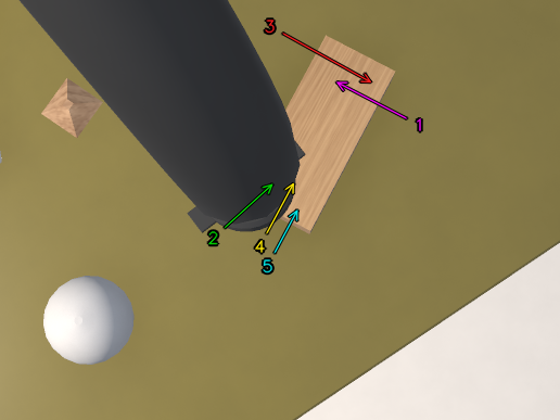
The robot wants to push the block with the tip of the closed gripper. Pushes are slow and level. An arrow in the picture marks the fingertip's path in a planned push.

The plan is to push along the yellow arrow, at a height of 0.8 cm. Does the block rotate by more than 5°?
No
